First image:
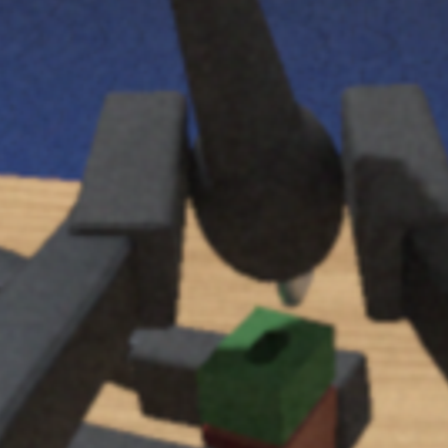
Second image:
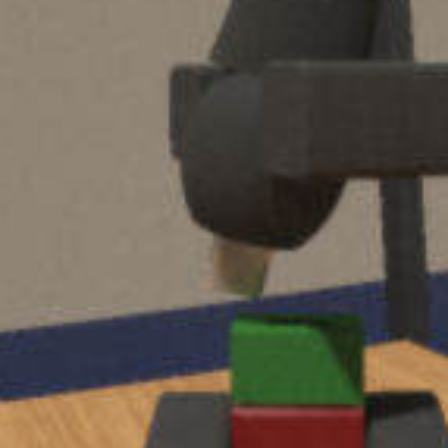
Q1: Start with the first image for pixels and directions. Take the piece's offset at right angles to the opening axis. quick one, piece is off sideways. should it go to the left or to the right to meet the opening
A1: to the left
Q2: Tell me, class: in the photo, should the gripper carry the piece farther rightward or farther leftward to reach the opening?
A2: It should carry it farther leftward.
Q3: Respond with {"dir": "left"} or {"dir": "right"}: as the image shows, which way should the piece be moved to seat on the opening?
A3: {"dir": "left"}
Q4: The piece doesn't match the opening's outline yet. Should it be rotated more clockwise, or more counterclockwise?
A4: It should be rotated more clockwise.
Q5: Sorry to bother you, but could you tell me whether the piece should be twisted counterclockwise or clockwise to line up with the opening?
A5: Clockwise
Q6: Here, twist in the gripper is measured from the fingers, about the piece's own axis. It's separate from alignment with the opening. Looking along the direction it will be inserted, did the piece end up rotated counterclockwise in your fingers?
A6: No
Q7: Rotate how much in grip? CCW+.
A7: +20°
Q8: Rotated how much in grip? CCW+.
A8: -20°
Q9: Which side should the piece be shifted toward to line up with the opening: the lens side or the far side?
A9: the lens side
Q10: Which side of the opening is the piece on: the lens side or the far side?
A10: the far side
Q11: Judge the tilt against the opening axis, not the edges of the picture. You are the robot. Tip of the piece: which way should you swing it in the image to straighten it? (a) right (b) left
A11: b
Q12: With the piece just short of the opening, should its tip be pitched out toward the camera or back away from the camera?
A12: Out toward the camera
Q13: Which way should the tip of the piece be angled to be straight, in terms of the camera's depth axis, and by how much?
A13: Toward the camera, 11°
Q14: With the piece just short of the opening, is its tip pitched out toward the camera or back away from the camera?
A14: Back away from the camera
